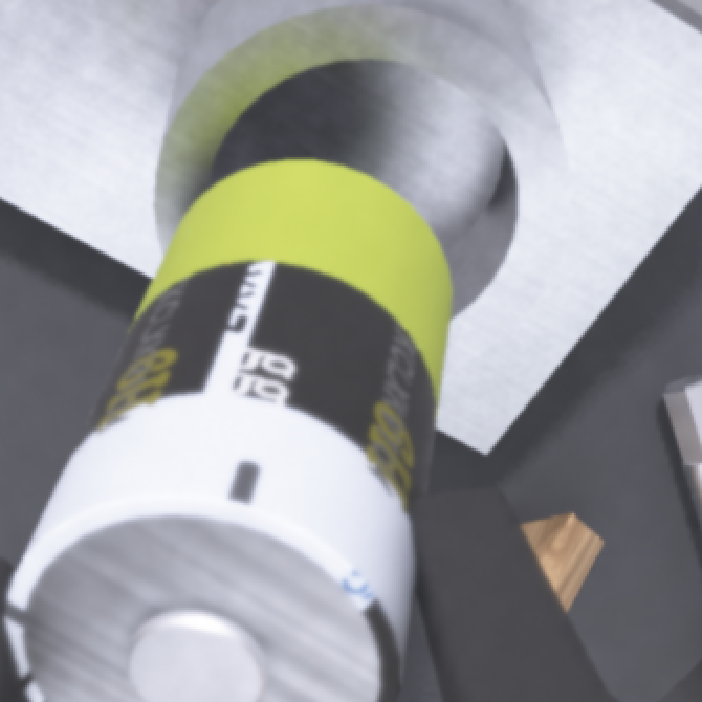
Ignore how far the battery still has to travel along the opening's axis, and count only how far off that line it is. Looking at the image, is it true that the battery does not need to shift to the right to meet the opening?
No

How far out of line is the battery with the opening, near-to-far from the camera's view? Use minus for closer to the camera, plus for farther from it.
+5.0 mm

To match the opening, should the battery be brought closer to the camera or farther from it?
Closer

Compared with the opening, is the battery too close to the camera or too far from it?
Too far

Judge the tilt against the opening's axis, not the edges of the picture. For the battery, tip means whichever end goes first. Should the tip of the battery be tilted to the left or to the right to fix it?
The tip should be tilted to the left.

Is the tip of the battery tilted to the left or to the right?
The tip is tilted to the right.

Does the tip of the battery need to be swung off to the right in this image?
No.
